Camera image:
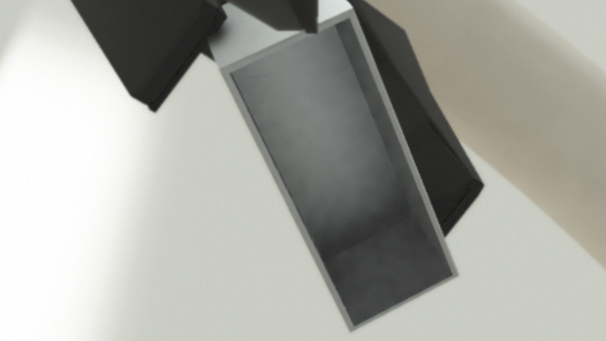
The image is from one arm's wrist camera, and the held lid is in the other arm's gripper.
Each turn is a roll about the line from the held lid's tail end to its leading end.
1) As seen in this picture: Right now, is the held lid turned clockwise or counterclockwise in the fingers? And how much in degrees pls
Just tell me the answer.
Clockwise, 30 degrees
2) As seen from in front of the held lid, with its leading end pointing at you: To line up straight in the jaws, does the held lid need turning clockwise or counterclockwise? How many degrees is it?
Counterclockwise, 30 degrees
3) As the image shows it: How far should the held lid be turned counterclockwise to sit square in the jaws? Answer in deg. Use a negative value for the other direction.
+30
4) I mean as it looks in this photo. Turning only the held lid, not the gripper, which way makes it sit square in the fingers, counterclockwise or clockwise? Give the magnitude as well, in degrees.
Counterclockwise, 30 degrees
